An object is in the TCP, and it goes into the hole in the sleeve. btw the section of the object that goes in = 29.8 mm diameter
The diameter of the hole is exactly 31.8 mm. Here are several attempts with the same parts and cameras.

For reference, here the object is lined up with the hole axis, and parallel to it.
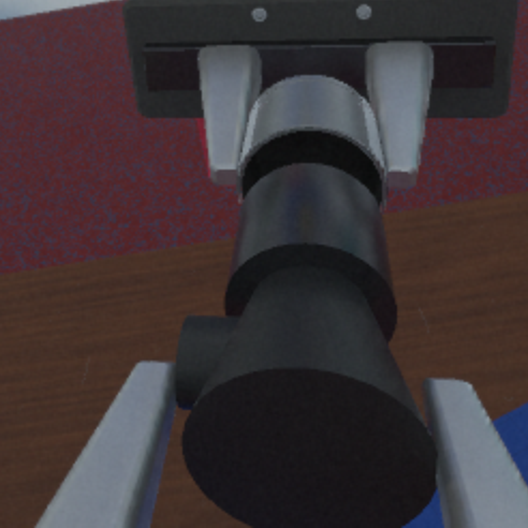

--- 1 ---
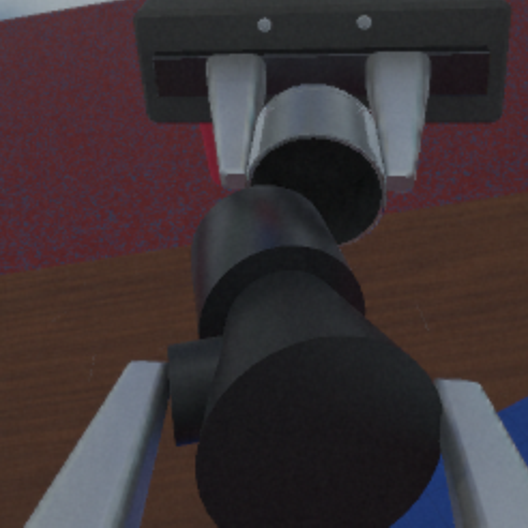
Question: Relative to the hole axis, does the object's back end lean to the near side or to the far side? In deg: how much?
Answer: near side, 11°
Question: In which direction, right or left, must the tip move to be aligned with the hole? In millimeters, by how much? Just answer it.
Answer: right, 11.7 mm
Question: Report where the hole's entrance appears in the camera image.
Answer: (314, 194)
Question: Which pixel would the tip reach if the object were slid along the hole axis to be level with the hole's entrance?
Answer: (266, 191)

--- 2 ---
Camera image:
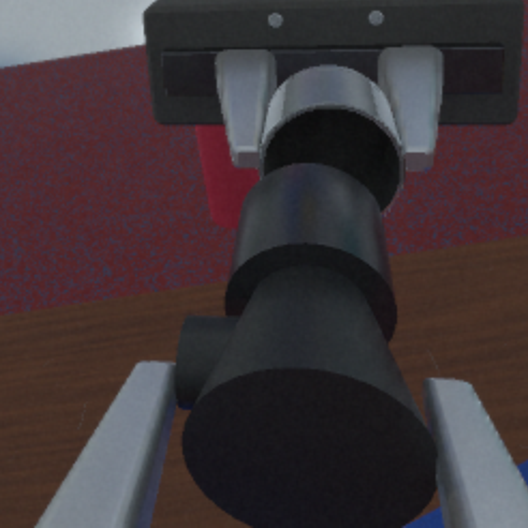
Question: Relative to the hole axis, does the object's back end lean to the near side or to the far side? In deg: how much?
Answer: far side, 5°
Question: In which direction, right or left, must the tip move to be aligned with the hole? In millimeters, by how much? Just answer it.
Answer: right, 4.6 mm
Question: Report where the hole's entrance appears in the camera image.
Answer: (330, 170)
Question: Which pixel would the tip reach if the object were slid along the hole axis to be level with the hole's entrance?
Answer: (311, 182)

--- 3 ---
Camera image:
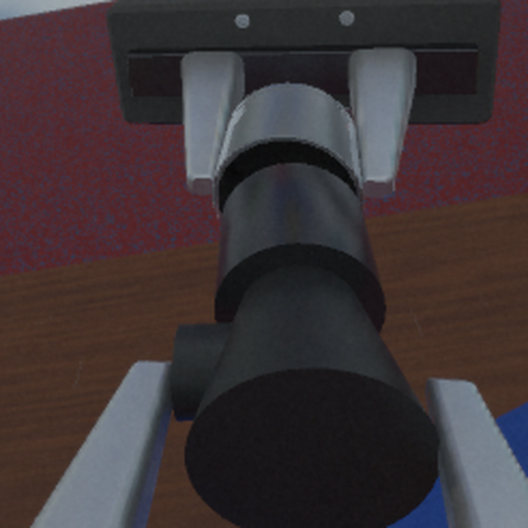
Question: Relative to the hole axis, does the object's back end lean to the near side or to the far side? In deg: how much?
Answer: 0°
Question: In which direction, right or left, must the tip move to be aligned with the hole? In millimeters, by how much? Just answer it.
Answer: left, 1.4 mm
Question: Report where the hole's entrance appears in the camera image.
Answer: (286, 201)
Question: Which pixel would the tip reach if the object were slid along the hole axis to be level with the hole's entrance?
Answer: (293, 196)

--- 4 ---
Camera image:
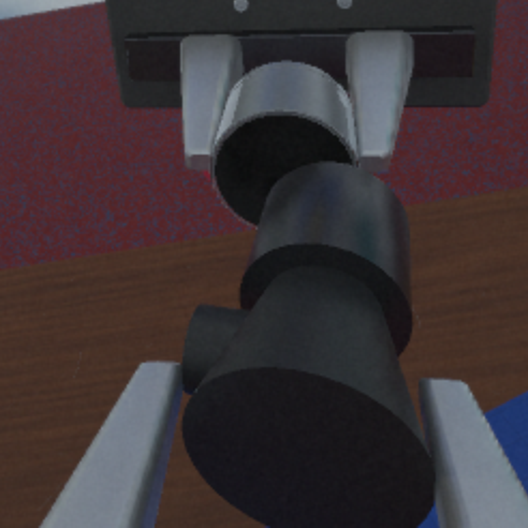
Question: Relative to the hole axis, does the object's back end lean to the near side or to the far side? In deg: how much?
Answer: far side, 1°
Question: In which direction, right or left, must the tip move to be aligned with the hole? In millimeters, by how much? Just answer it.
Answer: left, 11.4 mm
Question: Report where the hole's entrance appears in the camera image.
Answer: (283, 175)
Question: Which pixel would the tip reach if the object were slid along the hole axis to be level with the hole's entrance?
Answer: (333, 187)

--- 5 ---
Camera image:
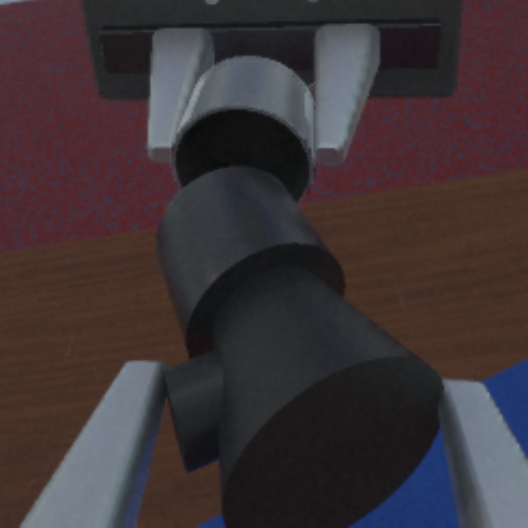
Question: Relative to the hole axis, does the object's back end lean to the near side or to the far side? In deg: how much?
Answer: near side, 6°
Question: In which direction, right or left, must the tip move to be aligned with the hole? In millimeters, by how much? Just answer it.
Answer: right, 1.3 mm
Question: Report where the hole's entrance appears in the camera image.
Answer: (241, 168)
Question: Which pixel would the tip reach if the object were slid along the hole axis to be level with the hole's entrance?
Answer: (234, 172)

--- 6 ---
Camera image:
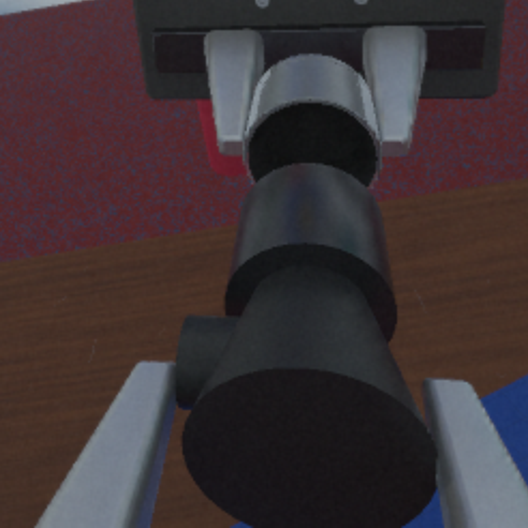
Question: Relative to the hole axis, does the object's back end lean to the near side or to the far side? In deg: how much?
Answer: 0°
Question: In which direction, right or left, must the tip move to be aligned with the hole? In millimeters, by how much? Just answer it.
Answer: 0.0 mm
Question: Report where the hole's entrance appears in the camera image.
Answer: (311, 159)
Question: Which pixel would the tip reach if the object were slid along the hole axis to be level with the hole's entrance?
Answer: (311, 159)

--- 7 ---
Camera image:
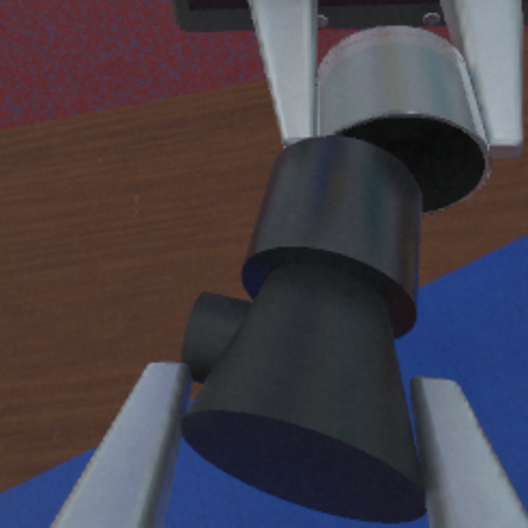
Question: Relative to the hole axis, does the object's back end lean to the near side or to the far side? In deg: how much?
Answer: near side, 2°
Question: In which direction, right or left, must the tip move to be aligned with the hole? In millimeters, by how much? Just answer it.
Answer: right, 11.5 mm
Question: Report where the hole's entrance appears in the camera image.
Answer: (401, 169)
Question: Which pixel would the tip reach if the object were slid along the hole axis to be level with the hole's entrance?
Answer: (343, 168)
